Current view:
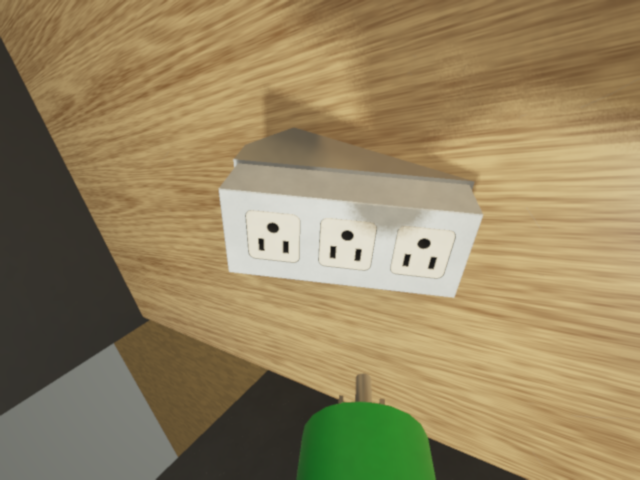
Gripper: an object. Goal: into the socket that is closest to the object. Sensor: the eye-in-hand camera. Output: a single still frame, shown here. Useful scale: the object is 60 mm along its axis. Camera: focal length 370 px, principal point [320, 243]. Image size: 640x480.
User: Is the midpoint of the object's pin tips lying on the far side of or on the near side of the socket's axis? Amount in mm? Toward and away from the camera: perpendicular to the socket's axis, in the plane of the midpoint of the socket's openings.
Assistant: Near side, 3.0 mm
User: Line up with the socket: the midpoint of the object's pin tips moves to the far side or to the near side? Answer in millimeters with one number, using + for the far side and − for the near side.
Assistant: 3.0
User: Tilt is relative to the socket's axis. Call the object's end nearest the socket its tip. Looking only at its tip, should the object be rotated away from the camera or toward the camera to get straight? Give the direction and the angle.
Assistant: Toward the camera, 8°
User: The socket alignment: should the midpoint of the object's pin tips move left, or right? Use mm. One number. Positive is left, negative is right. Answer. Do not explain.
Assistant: 9.7
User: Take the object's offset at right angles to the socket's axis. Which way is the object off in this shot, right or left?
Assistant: It's off to the right.
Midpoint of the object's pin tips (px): [362, 391]
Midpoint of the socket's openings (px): [346, 245]
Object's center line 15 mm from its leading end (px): [362, 435]
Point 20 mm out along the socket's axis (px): [343, 270]
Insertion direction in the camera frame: [0.12, -0.57, 0.81]
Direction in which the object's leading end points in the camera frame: [0.09, -0.45, 0.89]
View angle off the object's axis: 49°
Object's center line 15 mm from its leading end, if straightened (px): [360, 439]
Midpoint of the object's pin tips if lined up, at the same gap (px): [330, 393]
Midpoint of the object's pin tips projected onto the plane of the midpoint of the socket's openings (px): [366, 241]
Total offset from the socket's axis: 10.2 mm
